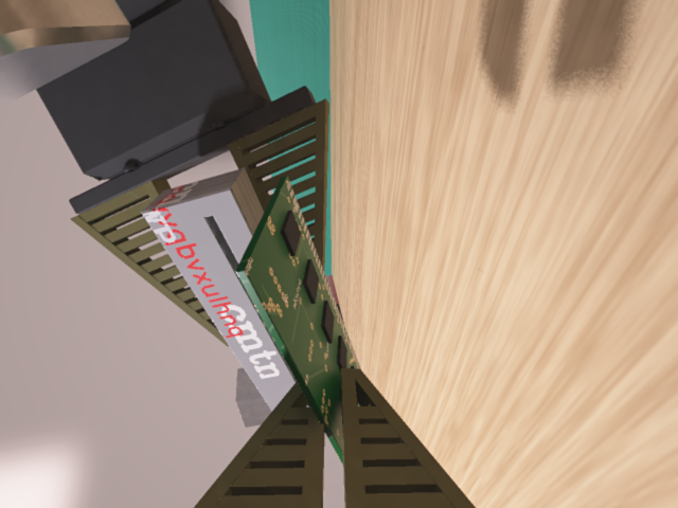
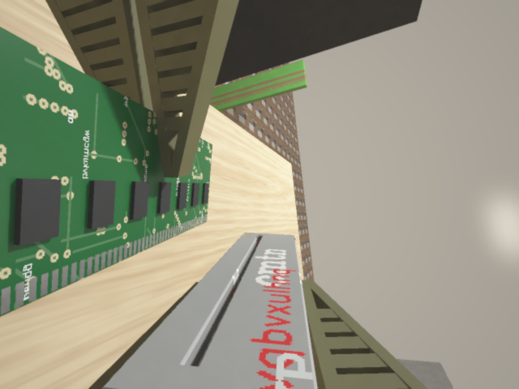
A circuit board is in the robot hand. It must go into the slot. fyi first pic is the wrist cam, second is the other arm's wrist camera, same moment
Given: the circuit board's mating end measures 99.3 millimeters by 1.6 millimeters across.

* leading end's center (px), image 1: [339, 318]
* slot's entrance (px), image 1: [273, 335]
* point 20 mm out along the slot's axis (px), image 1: [263, 383]
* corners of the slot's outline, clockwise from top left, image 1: [209, 224], [215, 222], [316, 410], [312, 410]
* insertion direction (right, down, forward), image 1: [0.00, -0.55, 0.84]
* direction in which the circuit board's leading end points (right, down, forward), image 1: [0.04, -0.56, 0.83]
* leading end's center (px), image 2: [156, 243]
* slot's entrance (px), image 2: [244, 263]
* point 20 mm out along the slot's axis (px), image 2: [246, 203]
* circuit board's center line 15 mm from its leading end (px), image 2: [160, 196]
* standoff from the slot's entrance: 7 mm
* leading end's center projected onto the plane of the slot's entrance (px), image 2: [156, 265]
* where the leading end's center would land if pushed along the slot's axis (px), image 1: [339, 304]
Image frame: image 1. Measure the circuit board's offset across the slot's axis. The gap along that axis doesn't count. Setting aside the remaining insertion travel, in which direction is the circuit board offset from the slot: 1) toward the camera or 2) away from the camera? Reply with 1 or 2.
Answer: 1
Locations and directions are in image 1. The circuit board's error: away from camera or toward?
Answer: Toward the camera.
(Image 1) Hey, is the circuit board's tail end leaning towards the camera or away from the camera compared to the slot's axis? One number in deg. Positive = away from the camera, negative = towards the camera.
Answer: 1
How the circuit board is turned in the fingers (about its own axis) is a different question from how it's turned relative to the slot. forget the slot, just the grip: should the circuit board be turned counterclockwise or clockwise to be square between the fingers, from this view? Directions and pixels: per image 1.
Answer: clockwise
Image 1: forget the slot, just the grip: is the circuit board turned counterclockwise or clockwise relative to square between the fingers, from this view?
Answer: counterclockwise
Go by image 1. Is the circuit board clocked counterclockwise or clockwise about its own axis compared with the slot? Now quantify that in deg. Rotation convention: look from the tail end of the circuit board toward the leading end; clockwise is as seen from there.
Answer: 0°
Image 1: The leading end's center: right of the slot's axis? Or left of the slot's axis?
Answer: right
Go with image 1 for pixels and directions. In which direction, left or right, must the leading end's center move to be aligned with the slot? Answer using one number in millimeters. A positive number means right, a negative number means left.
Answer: -22
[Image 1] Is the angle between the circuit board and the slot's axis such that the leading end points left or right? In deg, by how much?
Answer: 3° right
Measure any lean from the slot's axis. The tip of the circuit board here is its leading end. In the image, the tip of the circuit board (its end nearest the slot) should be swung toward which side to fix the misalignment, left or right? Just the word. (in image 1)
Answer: left
